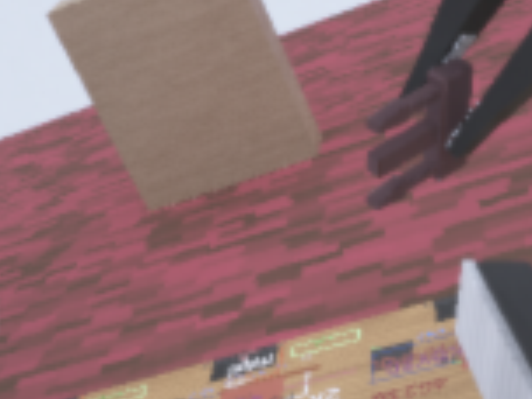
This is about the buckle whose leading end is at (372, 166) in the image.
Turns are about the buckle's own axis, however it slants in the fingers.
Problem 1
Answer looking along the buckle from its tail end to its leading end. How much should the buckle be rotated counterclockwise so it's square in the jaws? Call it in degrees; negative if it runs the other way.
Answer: +21
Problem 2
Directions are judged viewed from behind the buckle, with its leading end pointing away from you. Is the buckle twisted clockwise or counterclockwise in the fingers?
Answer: clockwise
